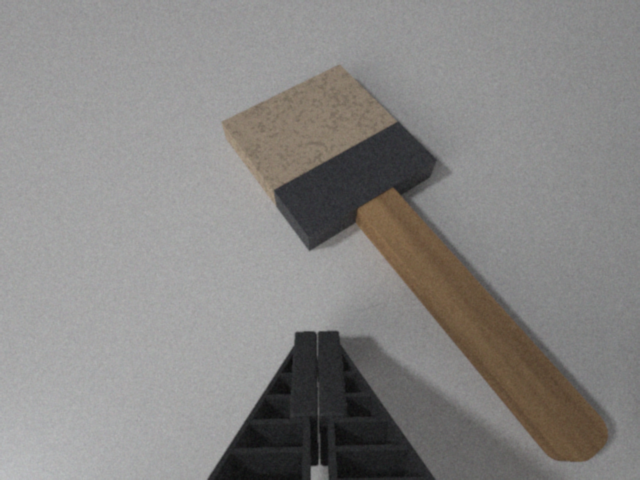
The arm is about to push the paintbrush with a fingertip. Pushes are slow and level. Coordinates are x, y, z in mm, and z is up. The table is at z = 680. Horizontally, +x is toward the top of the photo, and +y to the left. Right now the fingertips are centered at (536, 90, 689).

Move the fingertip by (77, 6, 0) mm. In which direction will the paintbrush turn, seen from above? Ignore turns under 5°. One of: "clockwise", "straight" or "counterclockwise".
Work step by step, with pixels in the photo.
The push goes from (317, 354) to (304, 171).
In the photo, it goes mostly up.
The center of mass is at (368, 198).
The push's line passes left of the center of mass.
Pushing up, left of the center of mass, turns it clockwise.
Answer: clockwise

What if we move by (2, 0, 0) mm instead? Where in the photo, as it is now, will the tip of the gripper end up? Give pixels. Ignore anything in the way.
(317, 349)

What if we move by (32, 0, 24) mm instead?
(317, 240)
